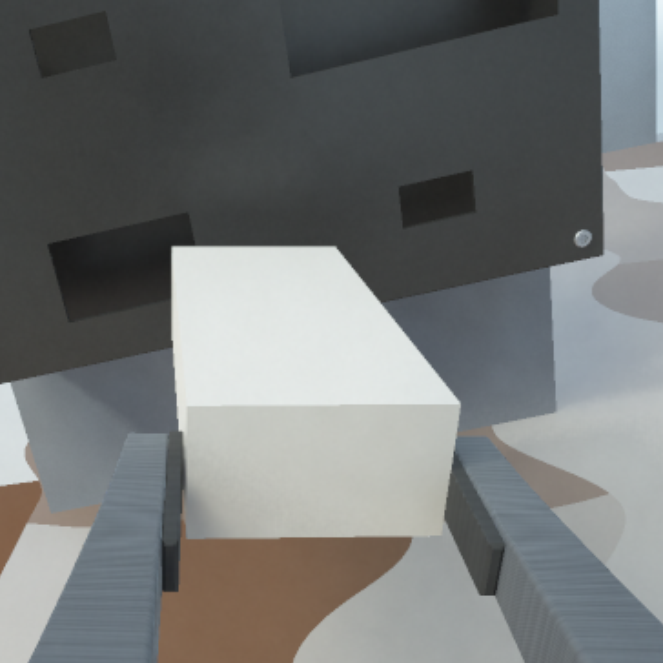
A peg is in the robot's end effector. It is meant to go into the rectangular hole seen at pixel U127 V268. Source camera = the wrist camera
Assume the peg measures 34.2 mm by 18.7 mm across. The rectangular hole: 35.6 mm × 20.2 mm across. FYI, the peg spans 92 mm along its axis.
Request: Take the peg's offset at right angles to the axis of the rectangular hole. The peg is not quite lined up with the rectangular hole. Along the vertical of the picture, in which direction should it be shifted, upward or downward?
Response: Downward

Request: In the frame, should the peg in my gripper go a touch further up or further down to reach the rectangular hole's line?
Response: down

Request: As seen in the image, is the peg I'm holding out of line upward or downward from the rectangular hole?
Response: upward

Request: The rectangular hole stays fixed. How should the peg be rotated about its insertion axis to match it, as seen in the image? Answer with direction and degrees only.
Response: counterclockwise 13 degrees

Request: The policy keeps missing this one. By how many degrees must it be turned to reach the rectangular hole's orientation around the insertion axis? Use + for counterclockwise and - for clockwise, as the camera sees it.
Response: 13°

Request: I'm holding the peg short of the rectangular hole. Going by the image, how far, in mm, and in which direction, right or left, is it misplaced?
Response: 28.7 mm, right

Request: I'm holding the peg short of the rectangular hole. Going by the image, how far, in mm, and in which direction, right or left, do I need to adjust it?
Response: 28.7 mm, left

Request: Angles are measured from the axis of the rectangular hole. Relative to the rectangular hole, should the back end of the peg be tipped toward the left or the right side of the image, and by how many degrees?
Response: Toward the left side, 2 degrees

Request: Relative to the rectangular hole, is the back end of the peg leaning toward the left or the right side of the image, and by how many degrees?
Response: Toward the right side, 2 degrees
